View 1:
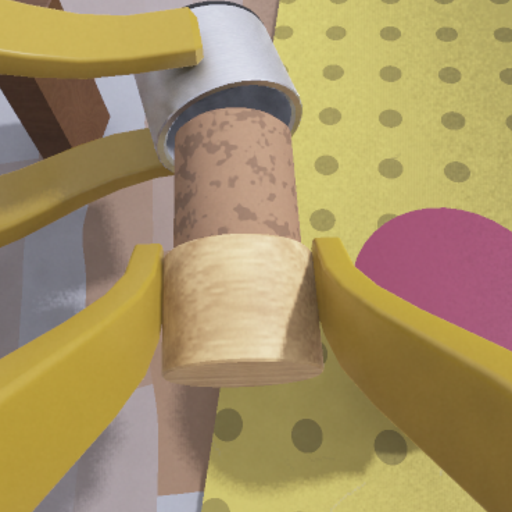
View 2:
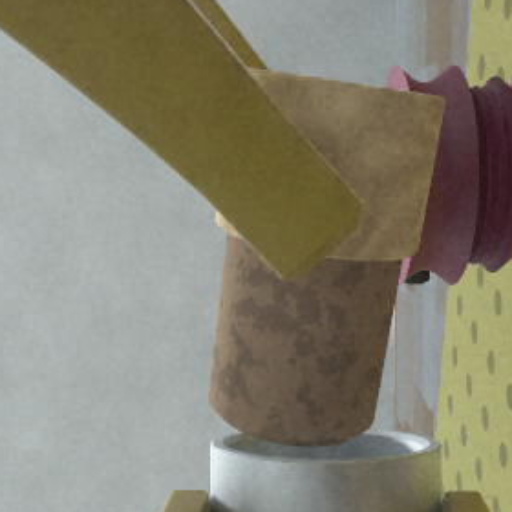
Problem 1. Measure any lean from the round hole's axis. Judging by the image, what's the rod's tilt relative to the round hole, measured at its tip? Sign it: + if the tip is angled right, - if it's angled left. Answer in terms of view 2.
-8°

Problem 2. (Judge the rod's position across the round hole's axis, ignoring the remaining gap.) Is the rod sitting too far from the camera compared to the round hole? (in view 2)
No

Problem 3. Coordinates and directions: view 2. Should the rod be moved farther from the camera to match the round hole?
Yes

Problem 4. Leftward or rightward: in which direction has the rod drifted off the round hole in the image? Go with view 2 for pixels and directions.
Leftward

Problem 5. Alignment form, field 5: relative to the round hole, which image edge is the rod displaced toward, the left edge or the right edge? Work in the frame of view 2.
Left edge

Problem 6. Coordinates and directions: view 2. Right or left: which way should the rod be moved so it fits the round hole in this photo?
right

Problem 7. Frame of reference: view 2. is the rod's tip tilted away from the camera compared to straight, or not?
yes

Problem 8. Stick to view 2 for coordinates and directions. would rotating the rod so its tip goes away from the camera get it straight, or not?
no
